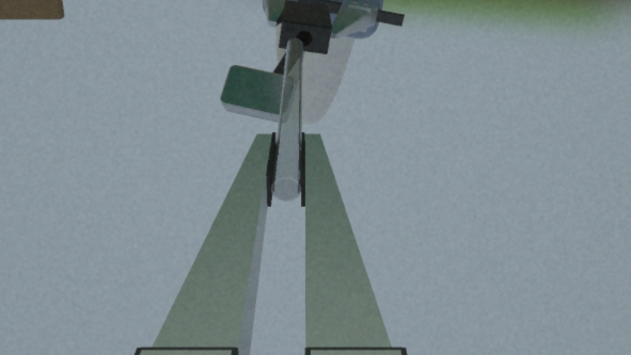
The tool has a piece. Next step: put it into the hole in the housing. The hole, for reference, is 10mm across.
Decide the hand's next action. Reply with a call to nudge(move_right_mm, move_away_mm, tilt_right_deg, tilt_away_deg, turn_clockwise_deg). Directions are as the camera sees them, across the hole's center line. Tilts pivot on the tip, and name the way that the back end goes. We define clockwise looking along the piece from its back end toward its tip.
nudge(5.3, 1.3, 0, 0, 0)
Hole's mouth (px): (304, 38)
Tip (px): (295, 45)
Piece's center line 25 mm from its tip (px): (294, 61)
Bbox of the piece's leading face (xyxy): [287, 38, 303, 53]
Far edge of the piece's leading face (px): (294, 53)
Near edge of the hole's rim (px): (304, 30)
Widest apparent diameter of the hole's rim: 16 px
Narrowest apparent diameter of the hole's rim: 15 px
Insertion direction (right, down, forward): [0.00, -0.44, 0.90]
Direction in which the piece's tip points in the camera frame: [0.00, -0.44, 0.90]
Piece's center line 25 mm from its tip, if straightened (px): (294, 61)
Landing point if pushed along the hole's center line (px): (295, 36)
